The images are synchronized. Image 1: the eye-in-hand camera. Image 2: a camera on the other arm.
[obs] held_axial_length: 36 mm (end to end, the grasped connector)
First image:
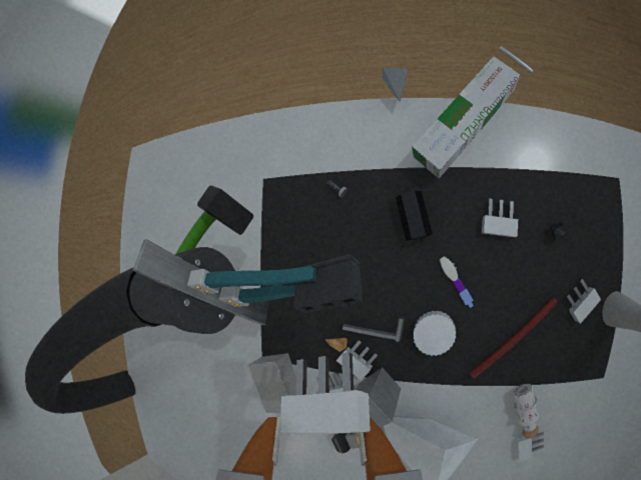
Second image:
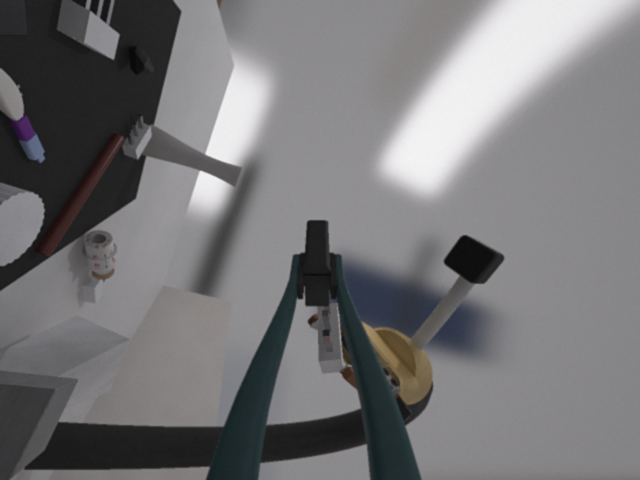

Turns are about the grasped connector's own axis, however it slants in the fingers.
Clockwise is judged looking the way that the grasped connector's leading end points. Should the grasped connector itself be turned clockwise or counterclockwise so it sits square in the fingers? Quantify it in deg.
29.7 deg clockwise

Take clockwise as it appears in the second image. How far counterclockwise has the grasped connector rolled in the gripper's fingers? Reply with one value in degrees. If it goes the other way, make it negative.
-29.7

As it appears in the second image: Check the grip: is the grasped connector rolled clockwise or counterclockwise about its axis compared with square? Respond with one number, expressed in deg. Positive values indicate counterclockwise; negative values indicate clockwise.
-29.7

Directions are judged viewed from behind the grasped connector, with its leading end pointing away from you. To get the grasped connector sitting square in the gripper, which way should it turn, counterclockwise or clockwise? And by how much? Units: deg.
29.7 deg clockwise
